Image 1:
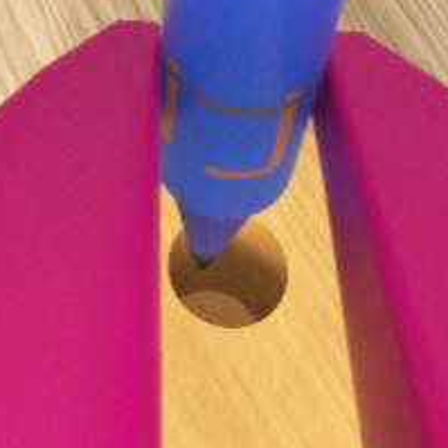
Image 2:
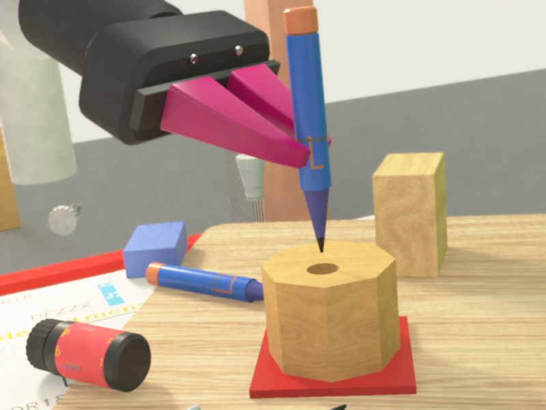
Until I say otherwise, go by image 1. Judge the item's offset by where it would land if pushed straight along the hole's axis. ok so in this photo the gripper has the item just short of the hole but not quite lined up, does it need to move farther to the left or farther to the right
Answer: farther to the right
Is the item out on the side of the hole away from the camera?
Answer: No
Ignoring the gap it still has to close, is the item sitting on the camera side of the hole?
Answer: Yes
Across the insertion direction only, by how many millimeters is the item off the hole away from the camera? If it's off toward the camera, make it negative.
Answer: -3.0 mm
